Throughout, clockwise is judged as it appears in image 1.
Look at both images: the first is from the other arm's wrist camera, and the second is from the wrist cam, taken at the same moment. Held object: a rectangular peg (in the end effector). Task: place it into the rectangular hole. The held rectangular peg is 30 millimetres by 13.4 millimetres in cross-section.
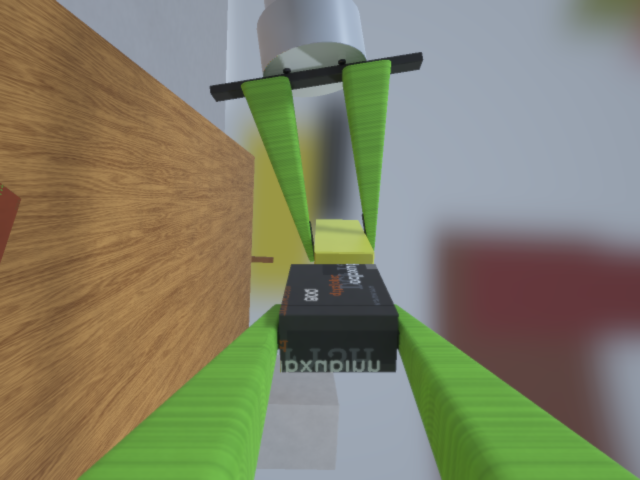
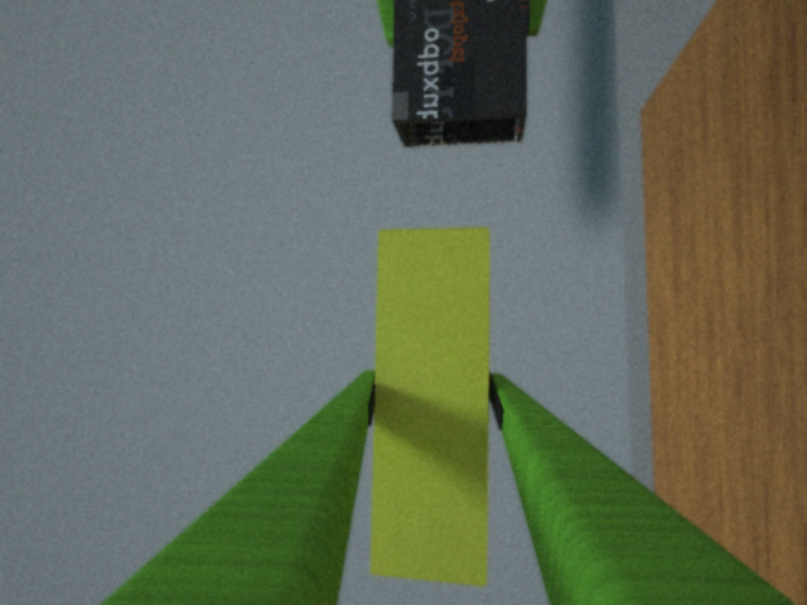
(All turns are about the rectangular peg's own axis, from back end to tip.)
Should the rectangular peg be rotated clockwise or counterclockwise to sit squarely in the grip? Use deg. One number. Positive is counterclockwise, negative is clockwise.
9
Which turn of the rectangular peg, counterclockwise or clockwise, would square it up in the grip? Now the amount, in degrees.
Counterclockwise, 9°
